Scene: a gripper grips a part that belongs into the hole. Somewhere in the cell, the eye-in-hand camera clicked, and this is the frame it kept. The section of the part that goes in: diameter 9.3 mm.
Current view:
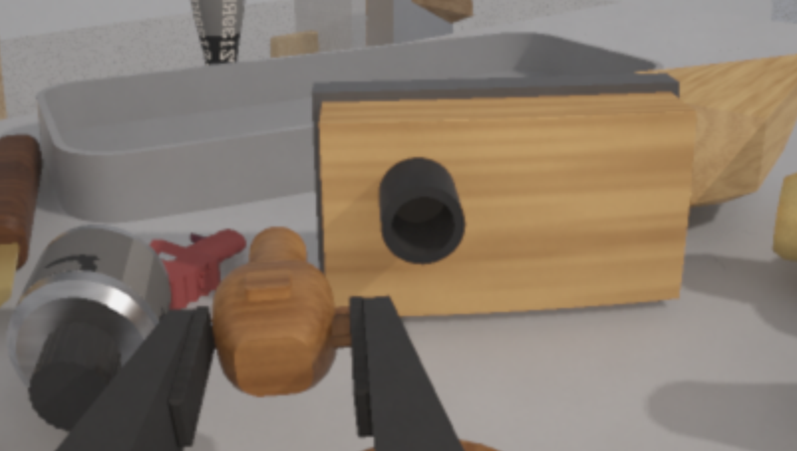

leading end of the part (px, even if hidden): (278, 251)
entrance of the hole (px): (423, 226)
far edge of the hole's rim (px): (422, 254)
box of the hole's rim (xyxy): [391, 197, 454, 254]
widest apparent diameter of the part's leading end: 54 px
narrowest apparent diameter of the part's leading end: 50 px
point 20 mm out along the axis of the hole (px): (433, 278)
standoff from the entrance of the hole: 5.0 mm
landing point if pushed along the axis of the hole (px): (280, 239)
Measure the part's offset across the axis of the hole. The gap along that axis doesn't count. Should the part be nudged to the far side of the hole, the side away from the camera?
No
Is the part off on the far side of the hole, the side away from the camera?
Yes
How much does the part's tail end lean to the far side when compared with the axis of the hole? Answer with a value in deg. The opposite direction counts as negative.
-3
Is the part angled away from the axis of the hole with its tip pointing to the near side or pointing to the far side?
far side
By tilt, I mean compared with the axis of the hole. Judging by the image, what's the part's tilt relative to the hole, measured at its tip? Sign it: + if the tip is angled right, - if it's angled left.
-4°
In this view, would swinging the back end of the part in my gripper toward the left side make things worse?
No
